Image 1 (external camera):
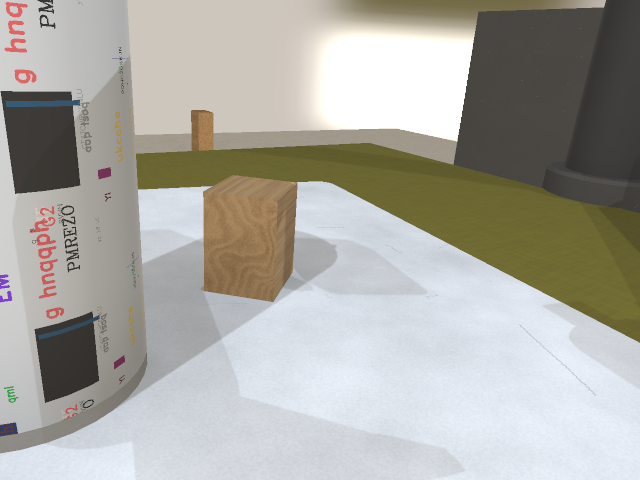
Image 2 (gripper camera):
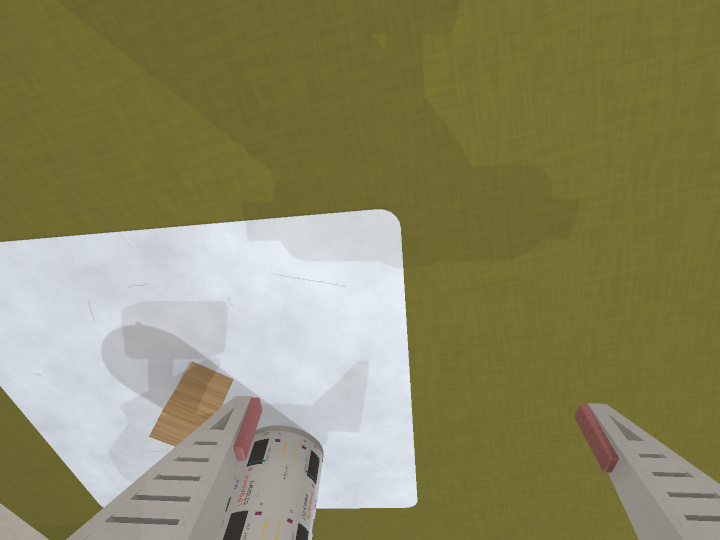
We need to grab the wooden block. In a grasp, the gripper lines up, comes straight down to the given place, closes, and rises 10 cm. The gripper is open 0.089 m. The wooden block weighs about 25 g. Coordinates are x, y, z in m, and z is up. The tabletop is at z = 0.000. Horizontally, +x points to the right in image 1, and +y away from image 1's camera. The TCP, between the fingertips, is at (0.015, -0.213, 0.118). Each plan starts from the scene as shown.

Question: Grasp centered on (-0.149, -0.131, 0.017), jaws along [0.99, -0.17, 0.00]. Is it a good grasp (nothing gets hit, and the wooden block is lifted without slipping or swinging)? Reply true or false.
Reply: true

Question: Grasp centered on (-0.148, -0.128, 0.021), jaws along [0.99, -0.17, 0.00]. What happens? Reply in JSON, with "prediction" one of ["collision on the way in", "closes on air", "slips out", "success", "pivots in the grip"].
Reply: {"prediction": "success"}

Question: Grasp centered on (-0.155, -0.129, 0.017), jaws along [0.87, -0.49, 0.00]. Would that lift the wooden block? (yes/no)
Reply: yes

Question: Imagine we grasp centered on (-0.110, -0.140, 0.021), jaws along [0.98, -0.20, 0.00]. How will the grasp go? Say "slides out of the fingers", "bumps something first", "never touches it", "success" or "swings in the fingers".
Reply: bumps something first

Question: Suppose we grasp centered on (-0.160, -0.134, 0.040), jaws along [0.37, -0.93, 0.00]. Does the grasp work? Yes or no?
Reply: No

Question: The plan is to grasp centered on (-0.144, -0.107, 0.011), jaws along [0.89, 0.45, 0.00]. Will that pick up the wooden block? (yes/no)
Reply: no
